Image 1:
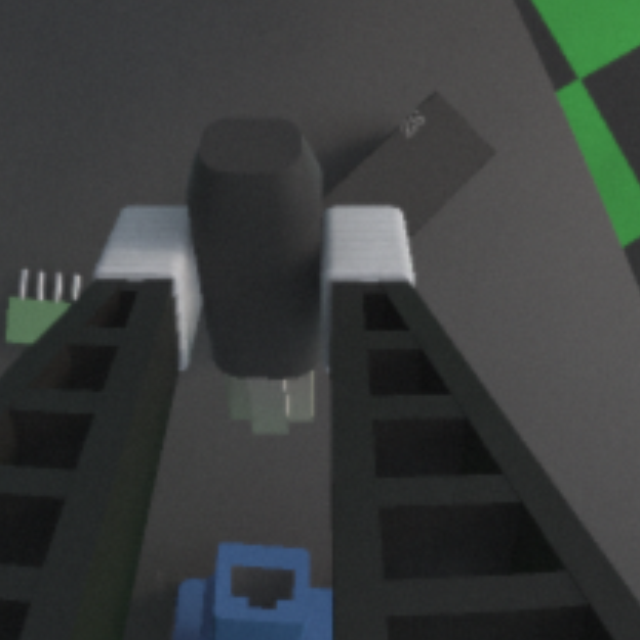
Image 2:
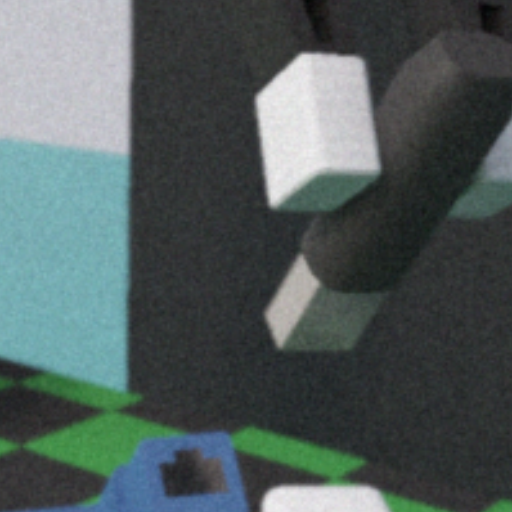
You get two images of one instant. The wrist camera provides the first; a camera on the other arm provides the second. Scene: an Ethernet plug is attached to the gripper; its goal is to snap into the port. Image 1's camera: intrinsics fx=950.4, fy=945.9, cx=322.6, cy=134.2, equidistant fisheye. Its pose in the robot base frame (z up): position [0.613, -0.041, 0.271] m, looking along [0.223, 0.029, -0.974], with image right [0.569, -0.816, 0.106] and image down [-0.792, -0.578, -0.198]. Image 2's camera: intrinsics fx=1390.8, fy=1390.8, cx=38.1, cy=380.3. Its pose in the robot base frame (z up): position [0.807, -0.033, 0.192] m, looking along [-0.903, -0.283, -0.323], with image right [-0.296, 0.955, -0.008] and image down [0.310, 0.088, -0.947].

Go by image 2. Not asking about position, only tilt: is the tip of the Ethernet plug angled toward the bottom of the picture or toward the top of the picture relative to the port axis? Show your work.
Tip at (307, 333)
50 mm back along its center line: (471, 69)
If it were straight, that would be at (444, 124)
The difference has a component of 67.0 px toward the top of the picture
At about 6.84 px/mm, that's 67.0 / 6.84 = 9.8 mm
Its tail end leans asin(9.8 / 50) = 11° that way, so its tip points toward the bottom of the picture
Answer: Down

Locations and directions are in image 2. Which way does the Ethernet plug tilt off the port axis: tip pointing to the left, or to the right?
Left

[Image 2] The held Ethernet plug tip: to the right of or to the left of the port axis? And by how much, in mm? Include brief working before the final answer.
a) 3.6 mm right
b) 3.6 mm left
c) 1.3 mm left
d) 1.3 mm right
Tip at (307, 333), port at (193, 477)
Gap along the axis ≈ 53.9 mm
Pushed straight in, it lands at (212, 477)
Its miss has a component of 19.6 px to the right
Scale that way ≈ 5.38 px/mm
Offset = 19.6 / 5.38 = 3.6 mm
Answer: a

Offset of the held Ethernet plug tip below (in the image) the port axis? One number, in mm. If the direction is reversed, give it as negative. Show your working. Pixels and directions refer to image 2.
Tip at (307, 333), port at (193, 477)
Gap along the axis ≈ 53.9 mm
Pushed straight in, it lands at (212, 477)
Its miss has a component of 1.6 px toward the top of the picture
Scale that way ≈ 5.09 px/mm
Offset = 1.6 / 5.09 = 0.3 mm
Answer: -0.3
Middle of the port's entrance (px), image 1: (262, 582)
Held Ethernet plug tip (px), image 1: (271, 401)
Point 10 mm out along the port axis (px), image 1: (267, 556)
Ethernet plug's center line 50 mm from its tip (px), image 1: (252, 160)
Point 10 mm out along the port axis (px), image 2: (207, 454)
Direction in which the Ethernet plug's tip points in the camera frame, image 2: [-0.25, 0.61, 0.75]
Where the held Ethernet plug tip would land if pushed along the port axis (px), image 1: (243, 580)
